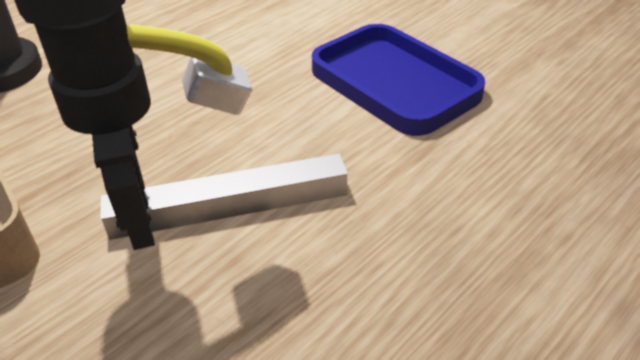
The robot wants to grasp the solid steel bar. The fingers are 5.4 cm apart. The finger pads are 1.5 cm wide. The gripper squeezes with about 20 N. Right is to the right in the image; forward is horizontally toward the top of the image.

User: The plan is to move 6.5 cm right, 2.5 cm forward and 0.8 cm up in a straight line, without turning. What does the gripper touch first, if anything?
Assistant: Nothing
